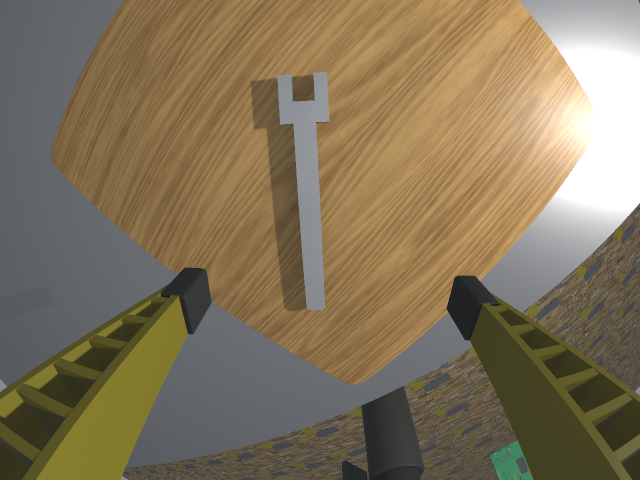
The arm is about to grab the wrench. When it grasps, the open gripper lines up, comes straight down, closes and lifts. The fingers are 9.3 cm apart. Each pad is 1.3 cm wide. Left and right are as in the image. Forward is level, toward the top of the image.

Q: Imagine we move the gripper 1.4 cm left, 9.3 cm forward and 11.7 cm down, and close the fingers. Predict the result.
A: It's held firmly, and lifts cleanly.
